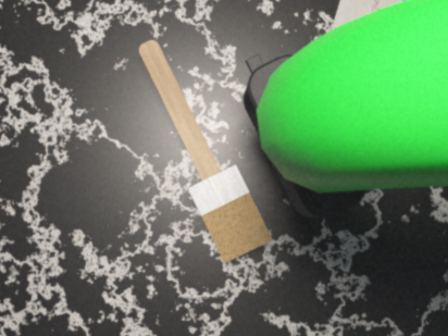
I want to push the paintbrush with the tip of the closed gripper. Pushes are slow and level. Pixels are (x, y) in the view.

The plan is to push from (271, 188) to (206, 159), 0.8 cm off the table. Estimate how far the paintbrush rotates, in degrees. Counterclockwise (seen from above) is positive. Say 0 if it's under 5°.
0
